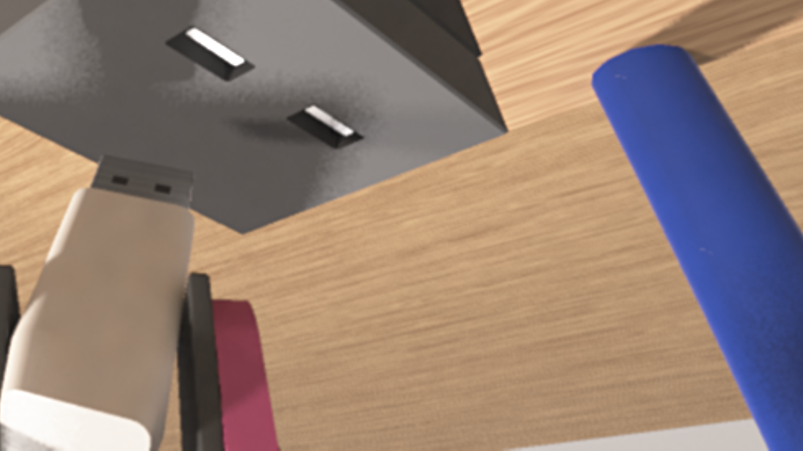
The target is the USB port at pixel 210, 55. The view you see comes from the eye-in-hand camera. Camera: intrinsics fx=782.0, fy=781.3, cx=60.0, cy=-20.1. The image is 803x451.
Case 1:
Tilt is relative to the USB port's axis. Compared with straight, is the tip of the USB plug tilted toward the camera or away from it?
The tip is tilted 32° away from the camera.

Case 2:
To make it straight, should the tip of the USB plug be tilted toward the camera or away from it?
The tip should be tilted 32° toward the camera.

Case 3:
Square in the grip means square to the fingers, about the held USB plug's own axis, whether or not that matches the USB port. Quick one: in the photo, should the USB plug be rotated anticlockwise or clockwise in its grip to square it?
It should be rotated anticlockwise in its grip.

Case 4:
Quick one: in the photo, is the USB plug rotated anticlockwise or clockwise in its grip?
It's rotated clockwise in its grip.

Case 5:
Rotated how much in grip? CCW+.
-4°

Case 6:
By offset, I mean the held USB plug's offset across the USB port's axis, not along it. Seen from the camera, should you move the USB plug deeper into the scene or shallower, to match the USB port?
Shallower

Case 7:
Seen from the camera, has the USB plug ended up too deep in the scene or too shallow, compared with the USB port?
Too deep

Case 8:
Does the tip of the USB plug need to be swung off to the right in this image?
No.

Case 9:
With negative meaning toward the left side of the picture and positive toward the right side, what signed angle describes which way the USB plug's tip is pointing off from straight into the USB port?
+8°

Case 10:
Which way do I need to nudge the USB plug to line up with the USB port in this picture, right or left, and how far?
Right, 9.4 mm

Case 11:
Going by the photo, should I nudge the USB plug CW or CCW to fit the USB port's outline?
Nudge it 41° CW.
